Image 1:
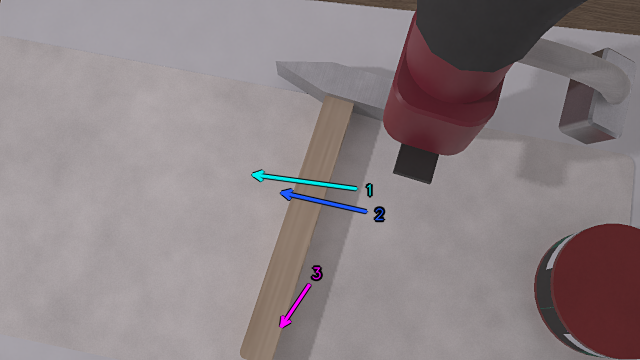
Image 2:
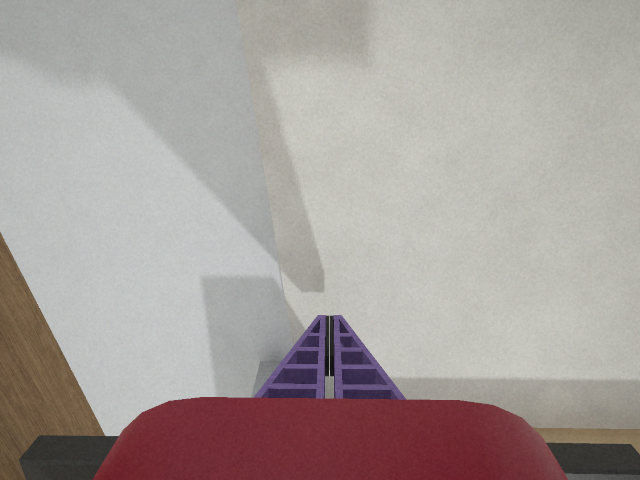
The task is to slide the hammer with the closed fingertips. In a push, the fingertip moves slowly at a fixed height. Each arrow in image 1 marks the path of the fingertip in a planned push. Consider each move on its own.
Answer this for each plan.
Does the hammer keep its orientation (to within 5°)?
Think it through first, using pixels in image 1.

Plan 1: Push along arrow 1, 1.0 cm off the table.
Center of mass: (342, 104)
Path: (355, 188) to (253, 174)
Looking along the push, its line passes 6.0 cm left of the center of mass.
Pushing on the left turns it clockwise.
Answer: No

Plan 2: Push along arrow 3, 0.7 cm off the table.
Center of mass: (342, 104)
Path: (309, 285) to (281, 325)
Looking along the push, its line passes 5.2 cm left of the center of mass.
The fingertip meets that side 74° from head-on, so it slides along it, and the force ends up near the center of mass.
Answer: Yes
